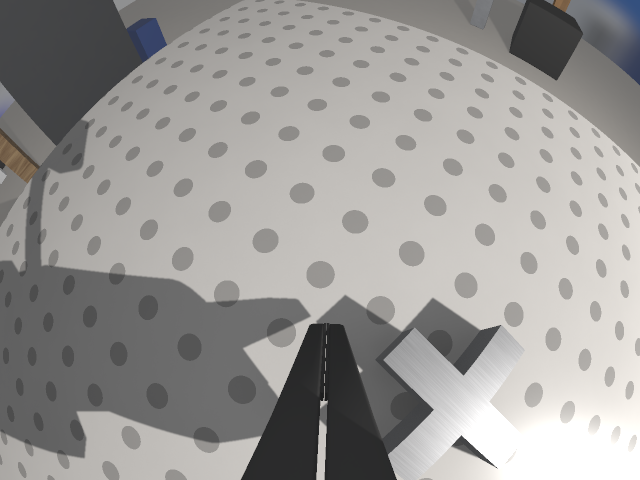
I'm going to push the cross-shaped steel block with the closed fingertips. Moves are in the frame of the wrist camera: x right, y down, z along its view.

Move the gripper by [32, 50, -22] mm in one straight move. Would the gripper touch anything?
Yes.
